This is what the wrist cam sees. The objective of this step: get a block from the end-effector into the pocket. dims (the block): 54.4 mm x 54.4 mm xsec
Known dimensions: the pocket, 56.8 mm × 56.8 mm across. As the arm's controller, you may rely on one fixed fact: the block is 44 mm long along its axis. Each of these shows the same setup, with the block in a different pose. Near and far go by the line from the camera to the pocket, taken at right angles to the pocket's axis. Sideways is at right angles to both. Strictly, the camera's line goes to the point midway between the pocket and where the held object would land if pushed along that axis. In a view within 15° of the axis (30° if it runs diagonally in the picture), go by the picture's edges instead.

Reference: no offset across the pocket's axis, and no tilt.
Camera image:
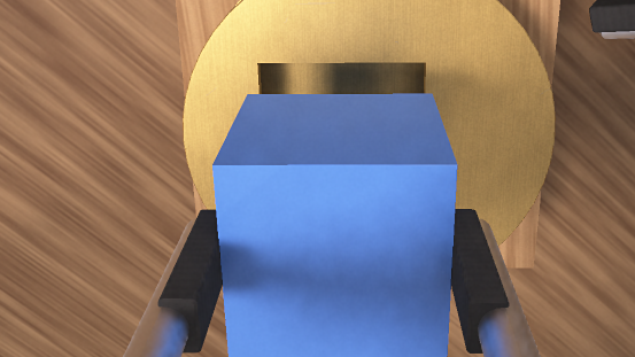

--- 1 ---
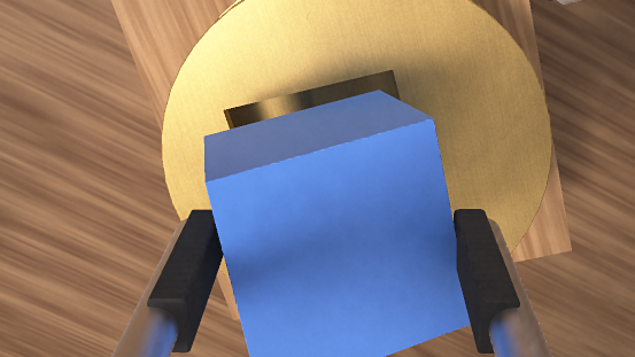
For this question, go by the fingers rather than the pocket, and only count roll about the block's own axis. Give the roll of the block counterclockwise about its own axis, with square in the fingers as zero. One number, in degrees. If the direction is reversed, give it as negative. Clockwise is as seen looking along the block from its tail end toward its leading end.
11.9
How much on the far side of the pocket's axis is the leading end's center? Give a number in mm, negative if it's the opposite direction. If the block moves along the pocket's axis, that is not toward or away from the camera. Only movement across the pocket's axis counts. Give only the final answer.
1
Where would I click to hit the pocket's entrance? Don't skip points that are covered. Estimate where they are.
(329, 166)

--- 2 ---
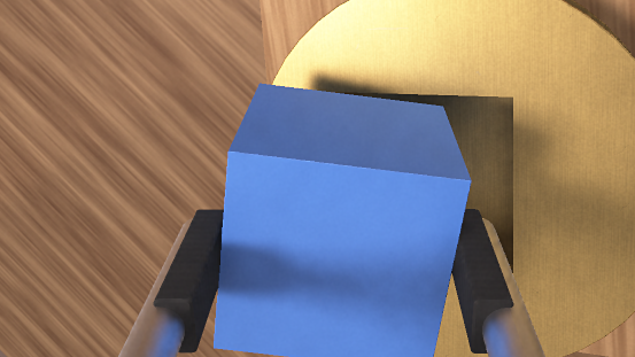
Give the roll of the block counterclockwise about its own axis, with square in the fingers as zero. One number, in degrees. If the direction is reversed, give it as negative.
-7.8
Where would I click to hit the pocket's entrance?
(419, 181)

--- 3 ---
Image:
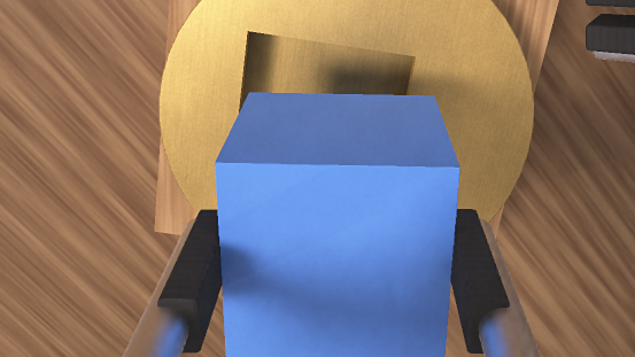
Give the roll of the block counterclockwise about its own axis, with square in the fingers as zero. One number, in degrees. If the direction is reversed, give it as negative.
-1.3
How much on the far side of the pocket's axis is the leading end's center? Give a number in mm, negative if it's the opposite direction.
6
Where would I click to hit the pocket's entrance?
(320, 121)

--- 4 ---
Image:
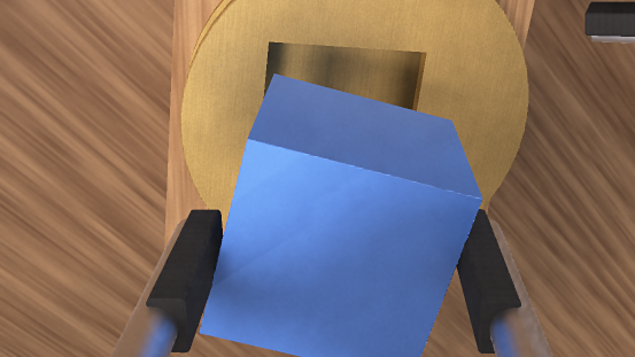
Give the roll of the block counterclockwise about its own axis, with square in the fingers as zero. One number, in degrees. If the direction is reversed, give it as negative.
-16.0
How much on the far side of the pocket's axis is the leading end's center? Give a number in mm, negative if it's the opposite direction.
0
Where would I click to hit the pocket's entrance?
(340, 121)

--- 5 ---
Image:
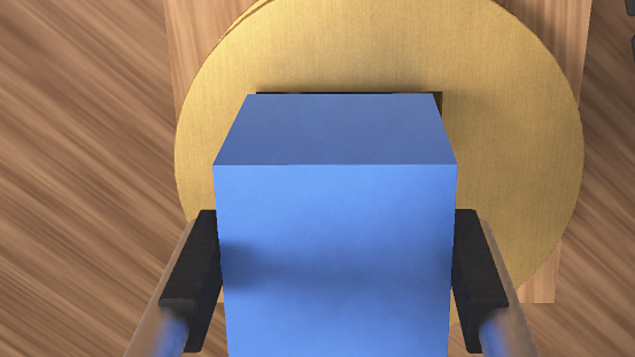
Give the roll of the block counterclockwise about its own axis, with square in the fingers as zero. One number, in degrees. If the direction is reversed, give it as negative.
0.0
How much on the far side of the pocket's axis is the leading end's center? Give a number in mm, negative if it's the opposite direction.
-3
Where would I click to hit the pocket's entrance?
(349, 174)

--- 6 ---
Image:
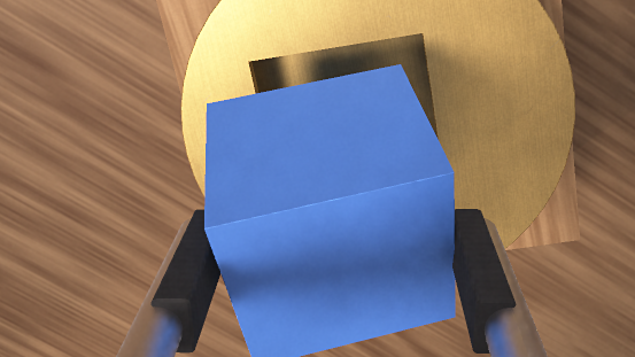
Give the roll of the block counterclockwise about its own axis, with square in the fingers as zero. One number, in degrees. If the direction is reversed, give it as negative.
5.6
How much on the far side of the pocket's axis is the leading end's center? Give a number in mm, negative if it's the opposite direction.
2
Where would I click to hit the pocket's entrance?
(349, 128)

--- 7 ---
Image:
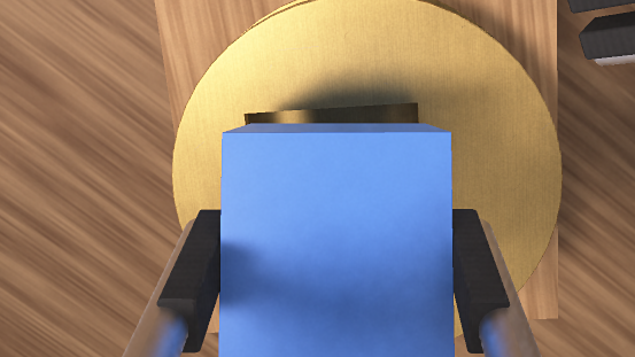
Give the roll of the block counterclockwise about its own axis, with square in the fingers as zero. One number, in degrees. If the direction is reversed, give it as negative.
-0.1
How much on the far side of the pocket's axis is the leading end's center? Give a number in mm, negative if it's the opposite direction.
0
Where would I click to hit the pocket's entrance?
(337, 188)
